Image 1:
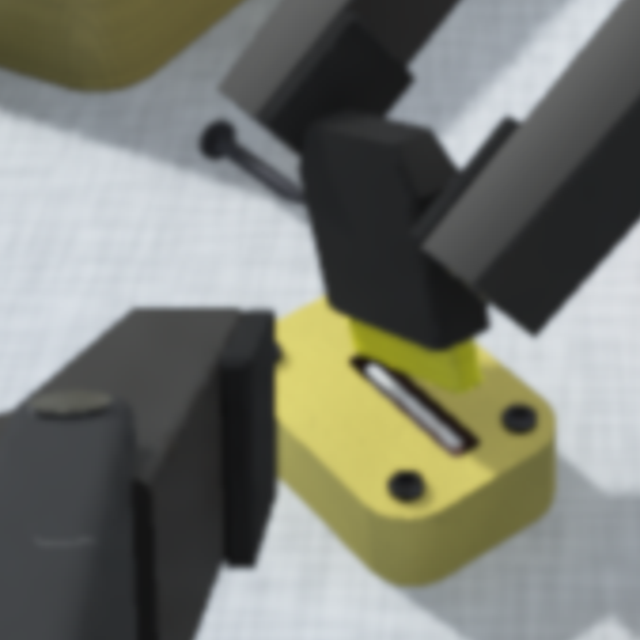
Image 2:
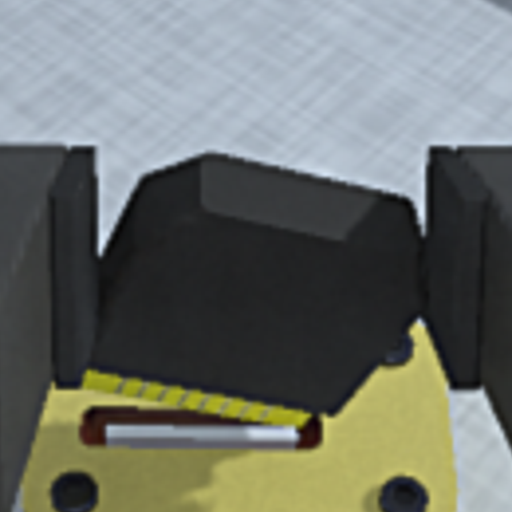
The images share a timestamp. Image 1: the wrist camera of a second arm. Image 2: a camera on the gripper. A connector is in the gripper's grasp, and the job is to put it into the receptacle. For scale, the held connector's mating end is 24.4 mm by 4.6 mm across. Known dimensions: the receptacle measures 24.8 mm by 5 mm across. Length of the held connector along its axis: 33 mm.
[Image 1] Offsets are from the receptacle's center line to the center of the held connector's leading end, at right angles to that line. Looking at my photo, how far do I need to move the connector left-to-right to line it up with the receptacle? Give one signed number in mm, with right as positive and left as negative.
-0.8 mm
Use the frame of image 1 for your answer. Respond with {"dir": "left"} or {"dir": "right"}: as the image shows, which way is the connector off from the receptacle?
{"dir": "right"}
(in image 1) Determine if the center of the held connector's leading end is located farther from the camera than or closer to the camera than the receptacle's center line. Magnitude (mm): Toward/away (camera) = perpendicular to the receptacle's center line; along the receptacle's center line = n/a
closer, 0.9 mm
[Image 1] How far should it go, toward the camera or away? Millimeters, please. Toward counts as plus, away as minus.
-0.9 mm
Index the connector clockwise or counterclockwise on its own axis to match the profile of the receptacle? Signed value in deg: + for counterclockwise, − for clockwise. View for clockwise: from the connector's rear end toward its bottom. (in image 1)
-0.6
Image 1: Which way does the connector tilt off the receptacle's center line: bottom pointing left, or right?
right
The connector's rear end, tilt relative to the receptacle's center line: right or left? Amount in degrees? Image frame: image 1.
left, 6.7 deg
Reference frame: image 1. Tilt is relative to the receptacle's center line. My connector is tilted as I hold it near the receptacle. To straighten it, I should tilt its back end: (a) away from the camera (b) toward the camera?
b
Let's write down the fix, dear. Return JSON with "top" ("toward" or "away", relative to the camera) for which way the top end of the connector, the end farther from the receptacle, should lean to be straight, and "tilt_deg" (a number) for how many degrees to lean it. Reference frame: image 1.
{"top": "toward", "tilt_deg": 18.6}
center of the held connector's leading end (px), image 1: (416, 365)
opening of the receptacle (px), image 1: (412, 400)
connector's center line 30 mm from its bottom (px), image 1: (372, 146)
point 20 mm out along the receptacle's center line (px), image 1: (404, 285)
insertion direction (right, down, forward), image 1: [0.05, 0.75, 0.66]
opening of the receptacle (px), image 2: (200, 428)
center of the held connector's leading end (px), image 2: (187, 388)
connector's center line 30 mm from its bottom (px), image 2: (300, 220)
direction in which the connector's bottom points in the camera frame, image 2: [-0.32, 0.58, 0.75]
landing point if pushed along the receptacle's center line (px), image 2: (188, 429)
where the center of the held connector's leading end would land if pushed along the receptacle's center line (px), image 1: (418, 405)
